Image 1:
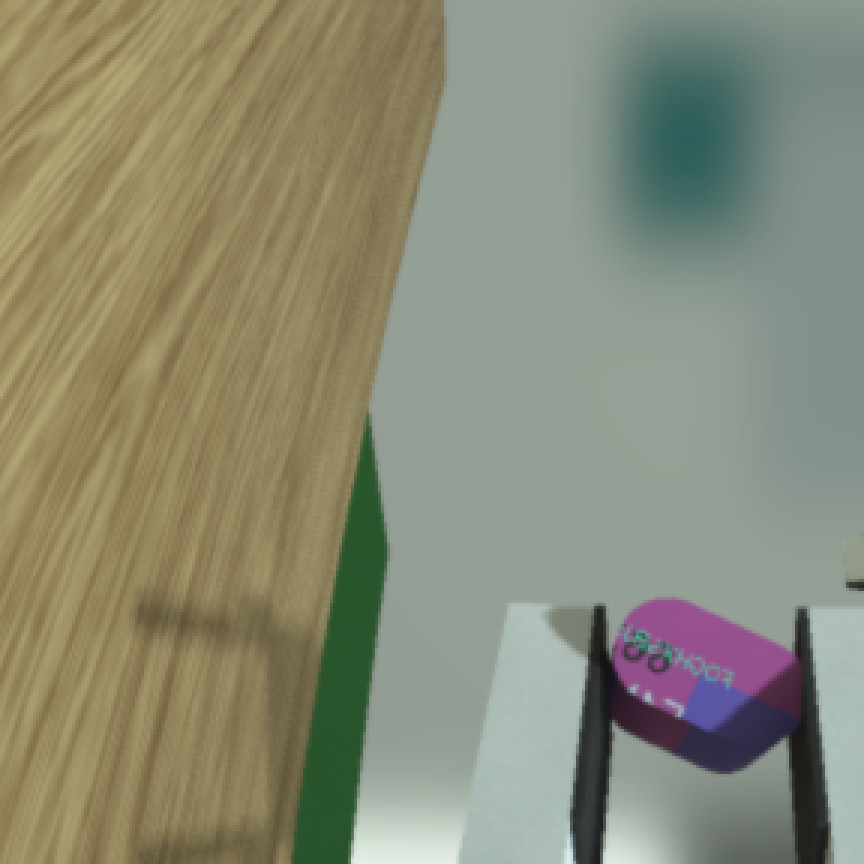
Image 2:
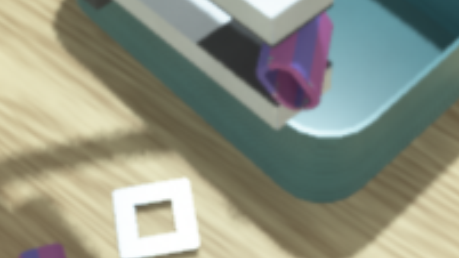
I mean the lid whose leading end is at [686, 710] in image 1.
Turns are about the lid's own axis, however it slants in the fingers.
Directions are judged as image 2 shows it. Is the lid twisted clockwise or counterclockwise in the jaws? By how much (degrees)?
counterclockwise, 24°

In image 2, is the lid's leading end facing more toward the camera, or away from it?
toward
